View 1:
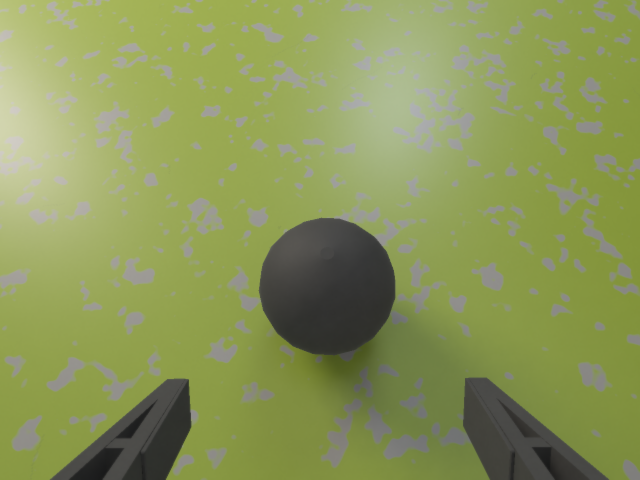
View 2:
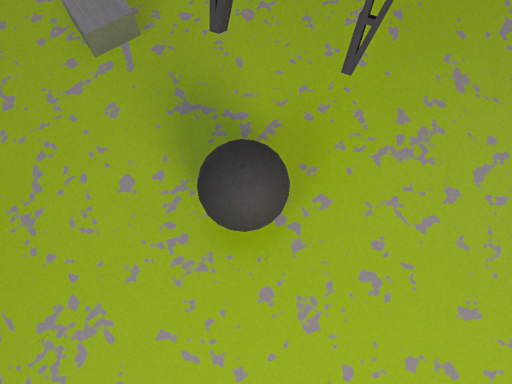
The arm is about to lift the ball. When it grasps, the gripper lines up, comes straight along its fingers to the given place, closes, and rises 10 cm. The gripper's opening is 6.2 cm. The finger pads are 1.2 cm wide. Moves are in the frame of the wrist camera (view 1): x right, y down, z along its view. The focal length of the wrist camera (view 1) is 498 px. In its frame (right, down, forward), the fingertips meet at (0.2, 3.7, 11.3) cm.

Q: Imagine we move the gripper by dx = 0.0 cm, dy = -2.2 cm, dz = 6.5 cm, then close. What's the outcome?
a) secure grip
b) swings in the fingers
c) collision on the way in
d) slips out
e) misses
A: a
